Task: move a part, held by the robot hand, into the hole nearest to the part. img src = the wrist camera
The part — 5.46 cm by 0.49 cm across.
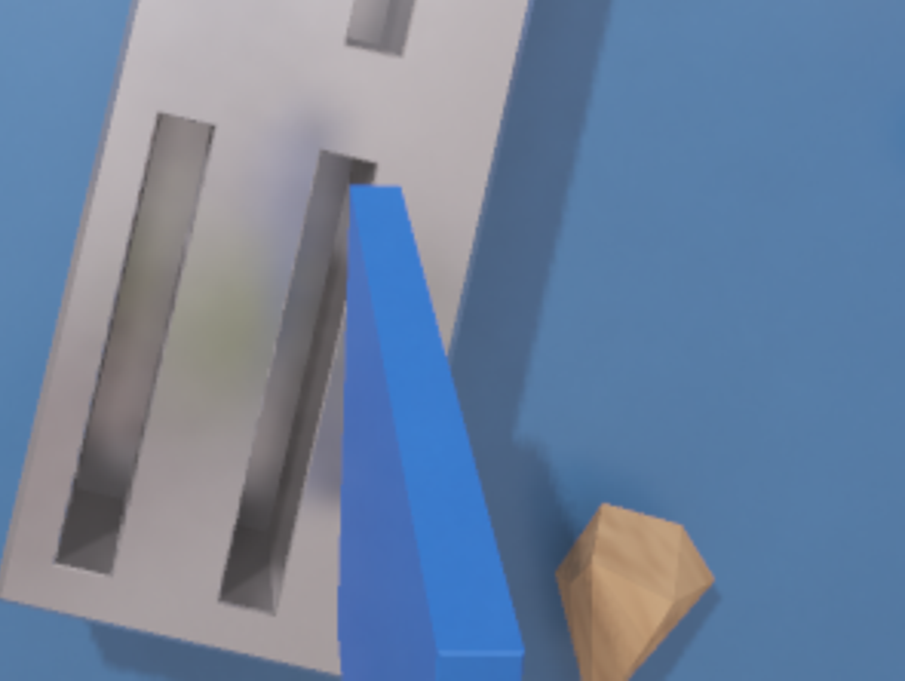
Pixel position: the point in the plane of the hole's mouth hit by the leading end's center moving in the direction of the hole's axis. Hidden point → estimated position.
(344, 348)
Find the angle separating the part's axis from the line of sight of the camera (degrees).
38 deg
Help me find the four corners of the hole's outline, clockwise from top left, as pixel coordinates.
(321, 151), (377, 164), (274, 614), (218, 601)
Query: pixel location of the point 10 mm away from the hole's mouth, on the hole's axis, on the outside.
(303, 411)
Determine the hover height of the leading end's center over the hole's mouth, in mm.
23.9 mm
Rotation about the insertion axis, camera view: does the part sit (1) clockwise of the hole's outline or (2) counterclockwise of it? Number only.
2
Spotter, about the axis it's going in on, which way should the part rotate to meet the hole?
Clockwise
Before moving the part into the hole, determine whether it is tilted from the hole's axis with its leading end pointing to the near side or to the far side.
Near side
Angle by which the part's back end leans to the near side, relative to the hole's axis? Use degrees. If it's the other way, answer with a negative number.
-17
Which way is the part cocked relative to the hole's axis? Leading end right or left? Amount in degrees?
Right, 5 deg
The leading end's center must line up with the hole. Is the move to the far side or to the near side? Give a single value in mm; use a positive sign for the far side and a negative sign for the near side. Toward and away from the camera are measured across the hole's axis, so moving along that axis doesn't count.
2.6
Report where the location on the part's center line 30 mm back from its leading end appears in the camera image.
(403, 656)
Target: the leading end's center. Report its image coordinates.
(366, 419)
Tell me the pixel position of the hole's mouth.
(297, 382)
